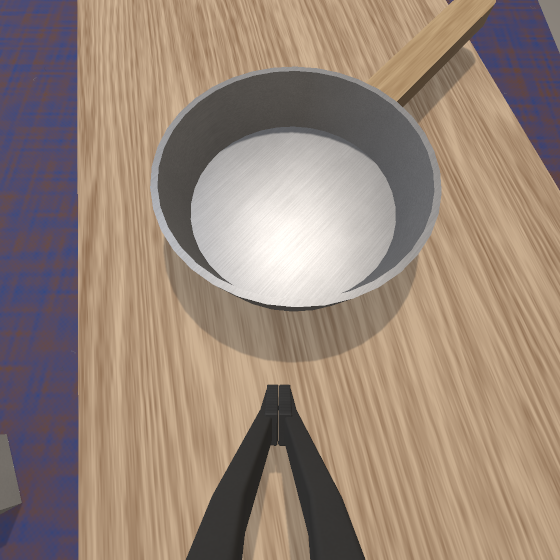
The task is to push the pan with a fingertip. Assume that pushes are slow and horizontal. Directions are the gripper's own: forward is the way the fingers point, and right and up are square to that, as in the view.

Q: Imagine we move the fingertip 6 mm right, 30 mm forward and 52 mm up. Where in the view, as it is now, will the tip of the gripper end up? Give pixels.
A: (291, 279)

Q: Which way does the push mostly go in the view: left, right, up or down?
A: up

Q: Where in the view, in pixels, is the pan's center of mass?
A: (305, 185)

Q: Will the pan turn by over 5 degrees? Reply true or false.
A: false
